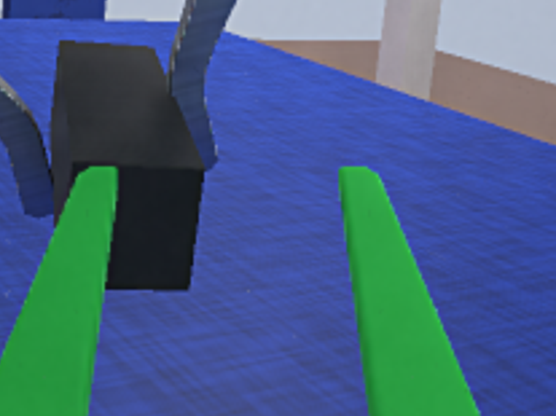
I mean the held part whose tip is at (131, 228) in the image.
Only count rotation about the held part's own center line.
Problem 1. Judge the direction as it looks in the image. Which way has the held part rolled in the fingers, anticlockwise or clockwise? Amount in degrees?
Clockwise, 19.6°
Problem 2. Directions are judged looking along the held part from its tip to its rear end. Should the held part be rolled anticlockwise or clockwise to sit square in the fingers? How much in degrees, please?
Anticlockwise, 19.6°
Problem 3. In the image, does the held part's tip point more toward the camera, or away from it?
Toward
